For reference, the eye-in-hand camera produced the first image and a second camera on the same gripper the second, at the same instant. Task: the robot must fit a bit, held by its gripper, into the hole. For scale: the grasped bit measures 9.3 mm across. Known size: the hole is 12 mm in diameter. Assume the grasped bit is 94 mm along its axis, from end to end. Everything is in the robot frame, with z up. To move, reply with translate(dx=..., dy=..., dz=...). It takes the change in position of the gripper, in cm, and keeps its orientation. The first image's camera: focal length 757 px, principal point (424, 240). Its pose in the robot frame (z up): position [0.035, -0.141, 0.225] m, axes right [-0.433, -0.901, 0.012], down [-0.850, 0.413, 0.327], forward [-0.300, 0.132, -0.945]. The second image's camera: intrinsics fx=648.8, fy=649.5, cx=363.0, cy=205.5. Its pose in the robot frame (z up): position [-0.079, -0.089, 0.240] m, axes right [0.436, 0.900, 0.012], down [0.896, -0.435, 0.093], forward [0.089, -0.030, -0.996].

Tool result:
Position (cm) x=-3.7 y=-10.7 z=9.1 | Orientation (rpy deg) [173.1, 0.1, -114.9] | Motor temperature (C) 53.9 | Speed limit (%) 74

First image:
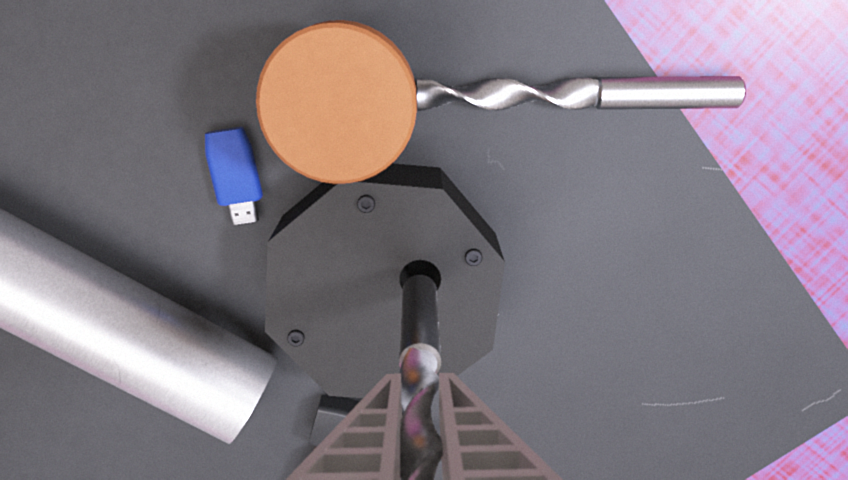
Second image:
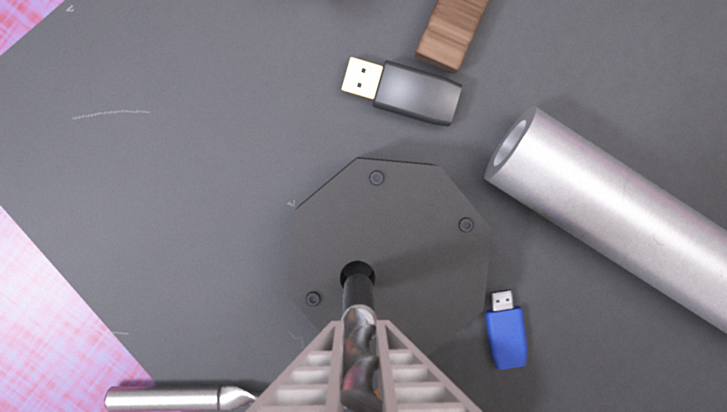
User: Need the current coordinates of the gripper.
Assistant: x=-3.7 y=-10.7 z=9.1

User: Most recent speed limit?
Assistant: 74%
